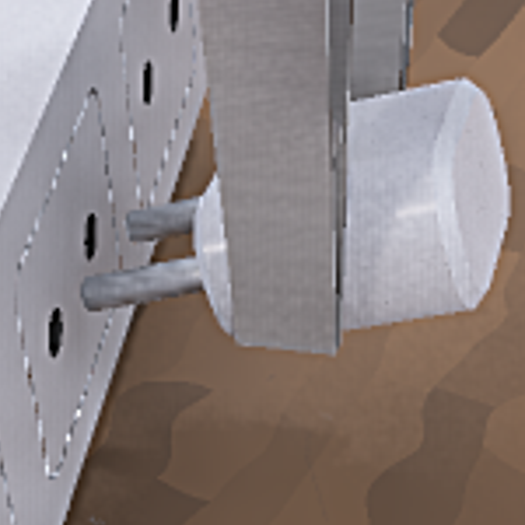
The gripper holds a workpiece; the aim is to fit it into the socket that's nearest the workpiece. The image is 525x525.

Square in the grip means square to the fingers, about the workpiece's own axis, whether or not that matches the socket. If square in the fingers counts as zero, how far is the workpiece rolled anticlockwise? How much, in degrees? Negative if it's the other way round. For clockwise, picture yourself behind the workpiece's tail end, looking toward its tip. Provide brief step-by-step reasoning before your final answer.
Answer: Across its tip, its midline runs from (103, 245) to (114, 274)
Square in the fingers, that would run from (103, 245) to (114, 274)
So it's rolled about 0°
So: 0

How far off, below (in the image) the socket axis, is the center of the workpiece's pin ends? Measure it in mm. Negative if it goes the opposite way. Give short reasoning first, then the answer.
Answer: Tip at (109, 260), socket at (73, 283)
Gap along the axis ≈ 2.8 mm
Pushed straight in, it lands at (88, 258)
Its miss has a component of 25.5 px toward the top of the picture
Scale that way ≈ 7.92 px/mm
Offset = 25.5 / 7.92 = 3.2 mm
So: -3.2

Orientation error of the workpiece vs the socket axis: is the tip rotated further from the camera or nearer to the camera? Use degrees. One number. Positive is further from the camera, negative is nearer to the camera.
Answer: 11

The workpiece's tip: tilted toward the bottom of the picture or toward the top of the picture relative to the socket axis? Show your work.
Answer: Tip at (109, 260)
30 mm back along its center line: (327, 218)
If it were straight, that would be at (339, 276)
The difference has a component of 56.0 px toward the top of the picture
At about 8.13 px/mm, that's 56.0 / 8.13 = 6.9 mm
Its tail end leans asin(6.9 / 30) = 13° that way, so its tip points toward the bottom of the picture
So: down

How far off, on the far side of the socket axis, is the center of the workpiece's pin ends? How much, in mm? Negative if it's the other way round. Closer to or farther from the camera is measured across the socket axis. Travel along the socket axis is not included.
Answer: 6.4

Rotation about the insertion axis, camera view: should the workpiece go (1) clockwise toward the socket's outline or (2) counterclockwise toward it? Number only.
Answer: 2

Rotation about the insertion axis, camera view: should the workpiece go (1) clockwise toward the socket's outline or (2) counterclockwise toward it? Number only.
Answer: 2

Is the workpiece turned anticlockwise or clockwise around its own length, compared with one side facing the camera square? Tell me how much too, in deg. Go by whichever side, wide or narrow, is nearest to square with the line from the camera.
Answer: 23 degrees anticlockwise

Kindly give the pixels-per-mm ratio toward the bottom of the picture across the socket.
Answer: 8.0
